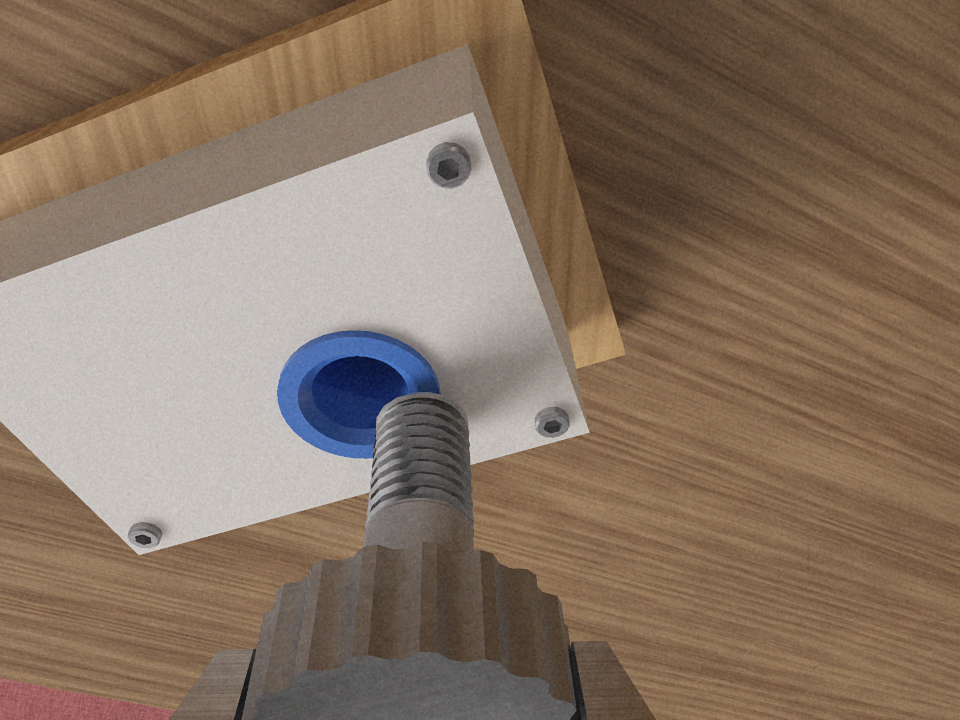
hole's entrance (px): (359, 401)
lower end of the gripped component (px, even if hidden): (422, 425)
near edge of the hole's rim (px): (361, 364)
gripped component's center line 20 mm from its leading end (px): (420, 517)
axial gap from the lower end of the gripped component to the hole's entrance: 2 mm
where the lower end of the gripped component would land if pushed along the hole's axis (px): (423, 415)
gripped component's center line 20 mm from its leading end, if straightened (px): (419, 518)

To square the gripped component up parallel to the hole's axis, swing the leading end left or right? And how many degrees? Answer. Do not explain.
0.1° right

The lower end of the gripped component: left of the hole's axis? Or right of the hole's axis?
right

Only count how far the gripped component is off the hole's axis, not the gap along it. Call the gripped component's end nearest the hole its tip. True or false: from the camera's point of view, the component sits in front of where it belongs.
False

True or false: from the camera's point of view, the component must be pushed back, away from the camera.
False

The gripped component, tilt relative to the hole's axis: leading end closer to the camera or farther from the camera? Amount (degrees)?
0.5° farther
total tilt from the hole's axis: 0.5°
